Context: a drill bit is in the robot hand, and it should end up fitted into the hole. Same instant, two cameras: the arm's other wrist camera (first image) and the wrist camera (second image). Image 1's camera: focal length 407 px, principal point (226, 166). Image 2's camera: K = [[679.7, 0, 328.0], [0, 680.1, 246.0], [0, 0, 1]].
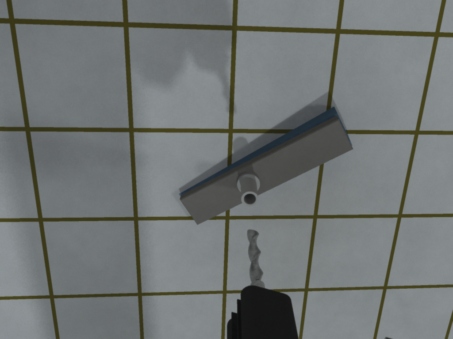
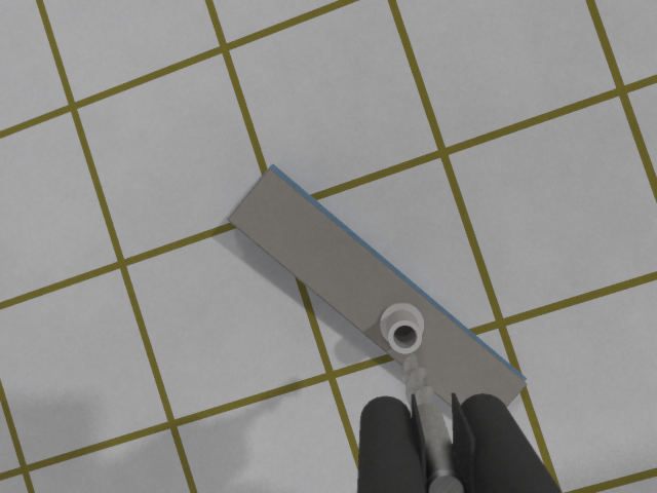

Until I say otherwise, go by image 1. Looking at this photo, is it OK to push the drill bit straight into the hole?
Yes. It's lined up and straight, so guide it straight in.
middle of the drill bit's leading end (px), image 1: (252, 232)
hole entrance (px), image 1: (249, 199)
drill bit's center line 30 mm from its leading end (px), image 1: (256, 272)
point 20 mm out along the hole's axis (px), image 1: (251, 217)
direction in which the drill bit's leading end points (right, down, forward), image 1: [0.01, -0.41, 0.91]
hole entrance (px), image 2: (405, 337)
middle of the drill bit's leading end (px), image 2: (412, 365)
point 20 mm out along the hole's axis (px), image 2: (409, 353)
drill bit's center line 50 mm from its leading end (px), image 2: (433, 443)
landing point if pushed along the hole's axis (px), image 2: (405, 336)
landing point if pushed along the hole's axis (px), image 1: (250, 199)
